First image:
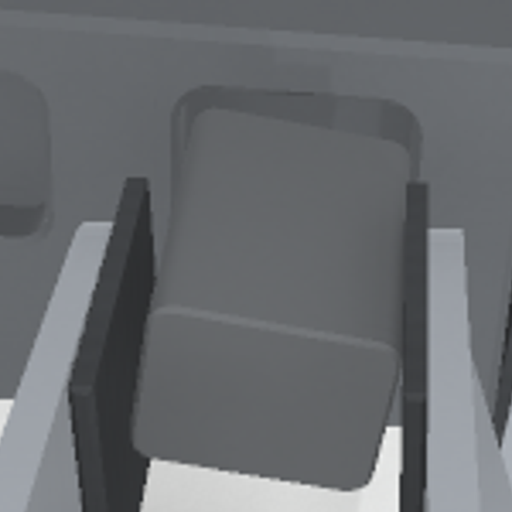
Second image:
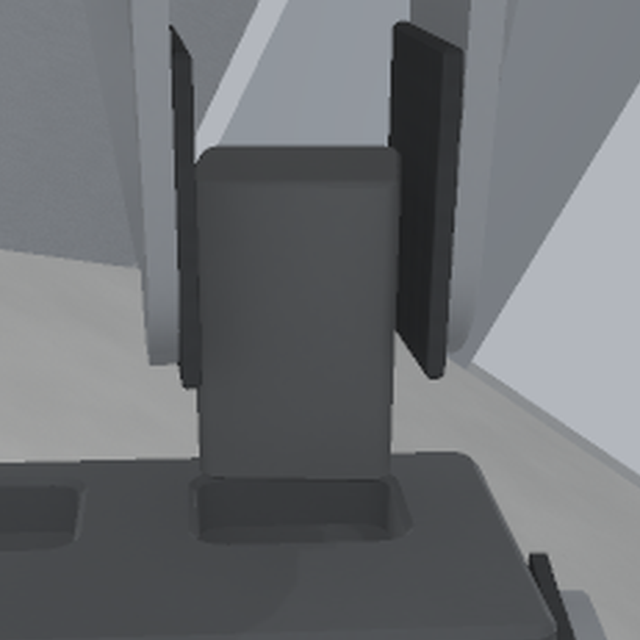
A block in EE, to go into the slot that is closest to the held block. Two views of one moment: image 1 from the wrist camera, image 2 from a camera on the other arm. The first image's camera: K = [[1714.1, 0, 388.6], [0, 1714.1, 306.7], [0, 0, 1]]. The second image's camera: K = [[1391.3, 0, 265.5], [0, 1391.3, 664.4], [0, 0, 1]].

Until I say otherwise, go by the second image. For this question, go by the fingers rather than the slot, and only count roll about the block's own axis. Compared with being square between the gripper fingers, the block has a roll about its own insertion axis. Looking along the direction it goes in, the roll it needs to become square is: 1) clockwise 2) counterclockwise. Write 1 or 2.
2
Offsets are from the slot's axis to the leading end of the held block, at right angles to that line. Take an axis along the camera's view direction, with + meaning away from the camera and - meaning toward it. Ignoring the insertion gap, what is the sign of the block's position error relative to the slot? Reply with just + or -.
+
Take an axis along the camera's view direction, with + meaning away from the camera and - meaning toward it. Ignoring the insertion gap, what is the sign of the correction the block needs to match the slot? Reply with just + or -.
-
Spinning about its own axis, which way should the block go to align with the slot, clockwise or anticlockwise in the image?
It should go anticlockwise.
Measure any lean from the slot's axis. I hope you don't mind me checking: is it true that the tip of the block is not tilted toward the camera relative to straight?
Yes
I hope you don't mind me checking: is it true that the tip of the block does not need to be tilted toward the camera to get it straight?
No
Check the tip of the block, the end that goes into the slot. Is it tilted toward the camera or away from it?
Away from it
